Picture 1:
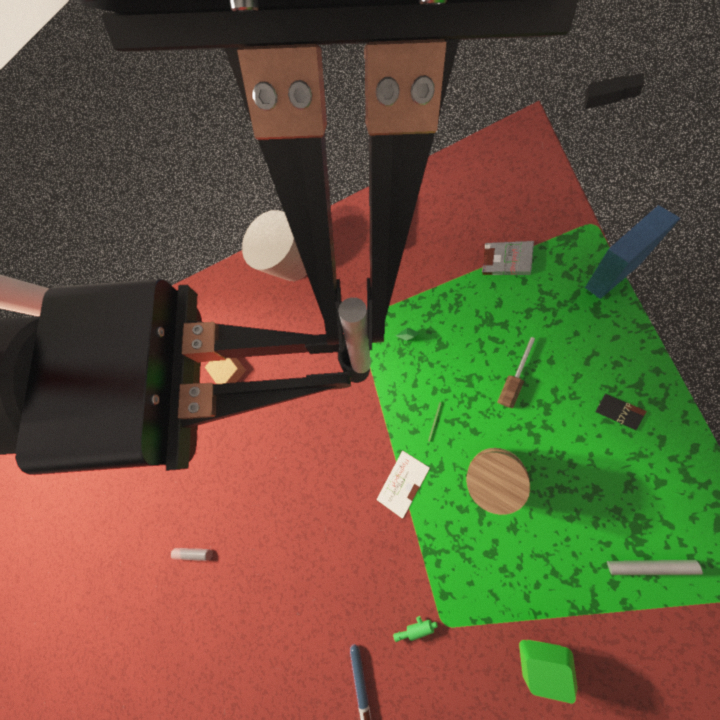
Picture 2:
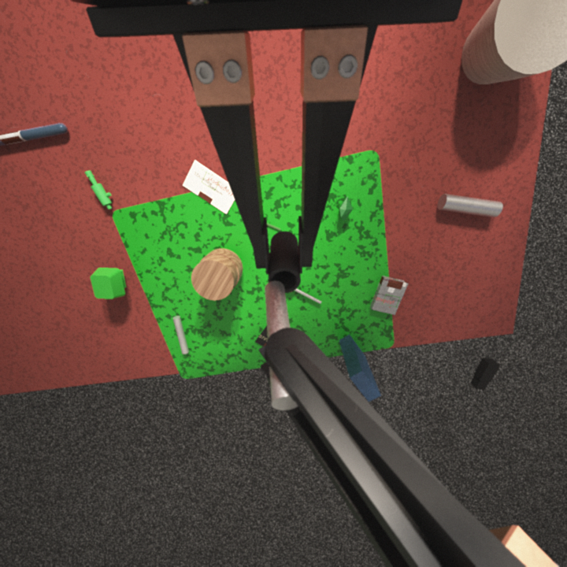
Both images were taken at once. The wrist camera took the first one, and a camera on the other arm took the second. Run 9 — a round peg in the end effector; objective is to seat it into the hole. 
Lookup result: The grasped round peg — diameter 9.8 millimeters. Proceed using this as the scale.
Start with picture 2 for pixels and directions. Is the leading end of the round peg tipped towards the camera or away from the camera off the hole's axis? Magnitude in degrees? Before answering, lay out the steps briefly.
If it were straight, the round peg would be seen about 42° from end-on
It's seen about 42° from end-on
Its back end leans 42 - 42 = 0°
Answer: 0°
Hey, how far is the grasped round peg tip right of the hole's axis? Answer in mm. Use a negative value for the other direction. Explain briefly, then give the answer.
Leading end at (274, 288), hole at (284, 281)
Gap along the axis ≈ 0.6 mm
Pushed straight in, it lands at (274, 287)
Its miss has a component of 9.7 px left
Scale that way ≈ 2.02 px/mm
Offset = 9.7 / 2.02 = 4.8 mm
Answer: -4.8
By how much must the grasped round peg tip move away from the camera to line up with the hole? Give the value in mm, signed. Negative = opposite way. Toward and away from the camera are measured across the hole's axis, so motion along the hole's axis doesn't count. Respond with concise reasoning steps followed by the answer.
Picture 2: leading end at (274, 288), hole at (284, 281)
Picture 1: leading end at (361, 363), hole at (352, 355)
Let g be the gap along the axis, d the offset away from picture 2's camera, and s the offset to the right in picture 2
s ≈ -4.8 mm
In picture 2 it looks 3.5 mm out along the axis: 0.64 g + 0.76 d + 0.02 s = 3.5
In picture 1 it looks 2.9 mm across the axis (right is positive): 0.97 d + 0.23 s = 2.9
Solving: g = 0.7 mm, d = 4.1 mm
Answer: -4.1
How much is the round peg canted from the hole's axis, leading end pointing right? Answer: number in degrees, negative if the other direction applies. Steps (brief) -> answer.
Leading end at (274, 288)
50 mm back along its center line: (283, 380)
If it were straight, that would be at (270, 381)
The difference has a component of 13.1 px right
At about 2.8 px/mm, that's 13.1 / 2.8 = 4.7 mm
Its back end leans asin(4.7 / 50) = 5° that way, so its leading end points left
Answer: -5
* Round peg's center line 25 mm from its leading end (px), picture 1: (358, 345)
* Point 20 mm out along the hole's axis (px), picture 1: (349, 344)
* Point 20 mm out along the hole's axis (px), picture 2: (284, 311)
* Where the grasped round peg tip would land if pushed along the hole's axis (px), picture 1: (361, 364)
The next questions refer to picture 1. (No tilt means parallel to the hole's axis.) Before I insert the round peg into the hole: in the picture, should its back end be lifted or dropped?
Dropped
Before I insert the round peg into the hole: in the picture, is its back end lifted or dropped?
Lifted
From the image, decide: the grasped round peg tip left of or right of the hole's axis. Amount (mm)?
4.3 mm right
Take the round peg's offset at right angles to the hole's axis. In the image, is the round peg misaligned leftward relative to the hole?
No
